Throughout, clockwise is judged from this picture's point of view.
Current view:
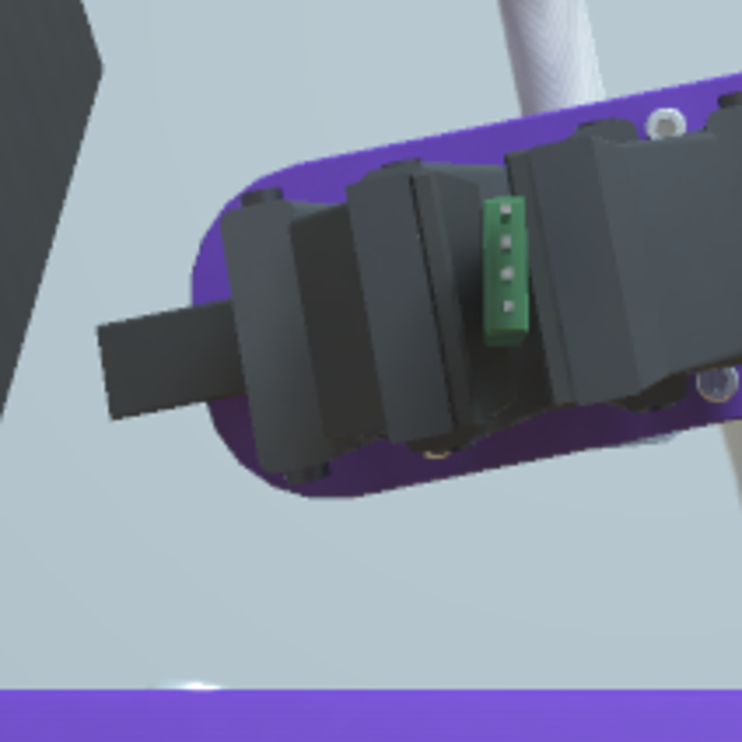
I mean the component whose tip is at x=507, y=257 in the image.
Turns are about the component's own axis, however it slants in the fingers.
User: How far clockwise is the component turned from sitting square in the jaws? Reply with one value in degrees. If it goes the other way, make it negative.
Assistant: 9

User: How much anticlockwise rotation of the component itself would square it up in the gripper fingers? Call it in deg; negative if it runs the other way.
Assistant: 9

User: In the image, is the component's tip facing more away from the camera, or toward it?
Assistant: toward
